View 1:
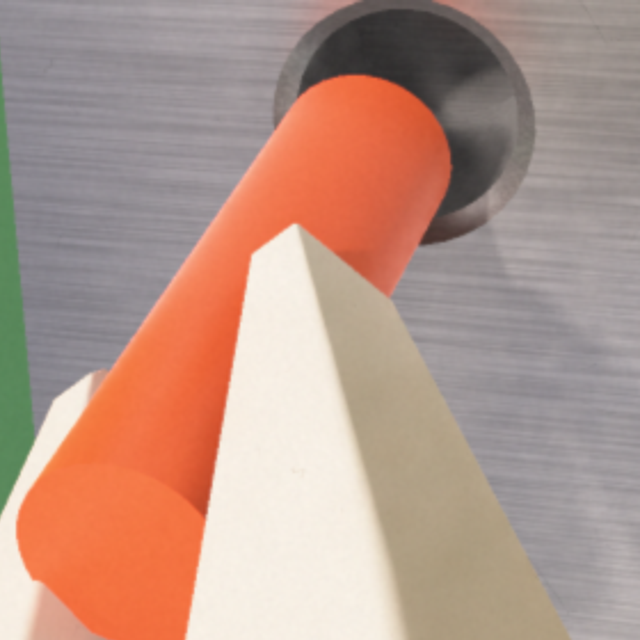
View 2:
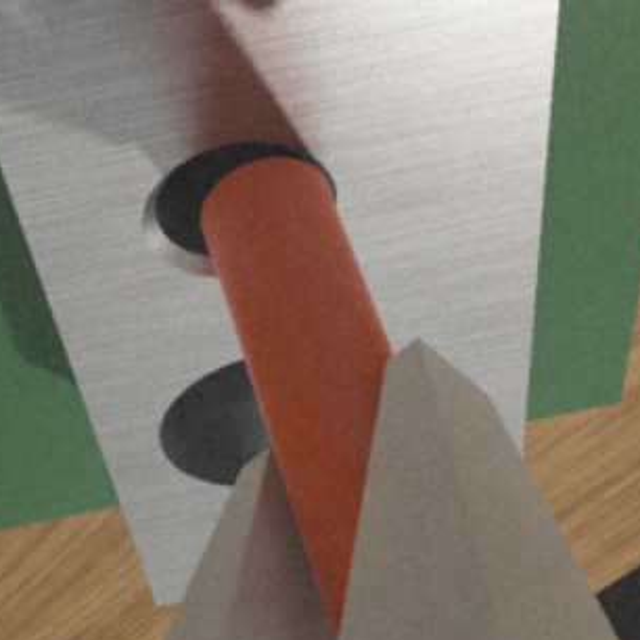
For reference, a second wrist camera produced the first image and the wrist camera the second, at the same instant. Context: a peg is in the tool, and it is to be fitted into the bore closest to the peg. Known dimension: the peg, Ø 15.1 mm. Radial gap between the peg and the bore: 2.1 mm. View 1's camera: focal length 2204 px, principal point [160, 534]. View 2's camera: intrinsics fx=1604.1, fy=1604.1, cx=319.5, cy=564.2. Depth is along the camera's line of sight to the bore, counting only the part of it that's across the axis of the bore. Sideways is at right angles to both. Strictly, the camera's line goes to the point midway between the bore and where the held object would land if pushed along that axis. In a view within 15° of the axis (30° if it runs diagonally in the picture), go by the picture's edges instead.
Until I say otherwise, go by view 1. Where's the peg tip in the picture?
[364, 157]

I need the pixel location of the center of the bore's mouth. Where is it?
[402, 124]

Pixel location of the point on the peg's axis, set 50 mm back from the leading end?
[162, 489]

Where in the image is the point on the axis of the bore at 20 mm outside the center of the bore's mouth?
[353, 224]

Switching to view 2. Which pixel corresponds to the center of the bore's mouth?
[240, 213]

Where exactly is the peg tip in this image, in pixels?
[265, 209]

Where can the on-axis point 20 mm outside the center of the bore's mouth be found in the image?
[271, 352]

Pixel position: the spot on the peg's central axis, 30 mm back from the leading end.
[337, 410]

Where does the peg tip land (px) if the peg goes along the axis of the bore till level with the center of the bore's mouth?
[262, 195]

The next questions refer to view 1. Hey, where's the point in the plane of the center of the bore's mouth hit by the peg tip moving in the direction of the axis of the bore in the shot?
[369, 147]

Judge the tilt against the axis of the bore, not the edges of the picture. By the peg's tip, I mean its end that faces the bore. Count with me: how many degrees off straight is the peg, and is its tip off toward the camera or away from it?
6 degrees, toward the camera.

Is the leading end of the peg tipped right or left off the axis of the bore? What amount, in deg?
Right, 2°

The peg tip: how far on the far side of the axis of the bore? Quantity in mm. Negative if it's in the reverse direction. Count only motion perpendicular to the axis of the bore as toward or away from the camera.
3.2

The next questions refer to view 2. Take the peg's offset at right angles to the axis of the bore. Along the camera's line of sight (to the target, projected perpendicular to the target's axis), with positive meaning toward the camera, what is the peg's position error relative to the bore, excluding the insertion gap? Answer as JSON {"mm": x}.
{"mm": 2.1}

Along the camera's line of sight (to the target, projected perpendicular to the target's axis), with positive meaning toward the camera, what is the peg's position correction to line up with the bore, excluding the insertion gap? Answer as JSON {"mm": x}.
{"mm": -2.1}
